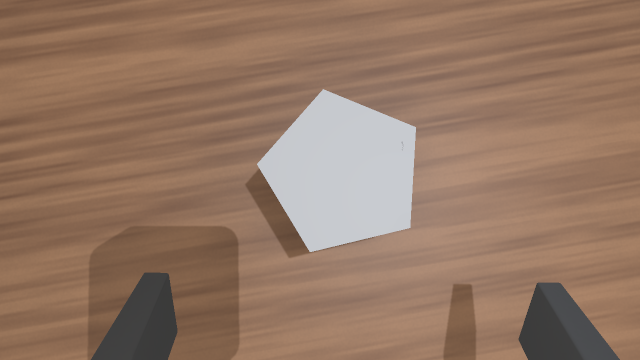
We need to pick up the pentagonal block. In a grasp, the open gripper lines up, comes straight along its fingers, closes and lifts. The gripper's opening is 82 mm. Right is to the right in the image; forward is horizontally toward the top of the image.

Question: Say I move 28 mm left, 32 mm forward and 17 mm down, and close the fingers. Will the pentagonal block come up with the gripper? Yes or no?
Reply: No

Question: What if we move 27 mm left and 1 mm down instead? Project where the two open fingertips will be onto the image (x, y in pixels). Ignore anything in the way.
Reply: [58, 304] and [412, 312]

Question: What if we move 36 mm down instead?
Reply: [207, 286] and [473, 292]

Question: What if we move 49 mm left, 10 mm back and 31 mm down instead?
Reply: [34, 322] and [315, 328]
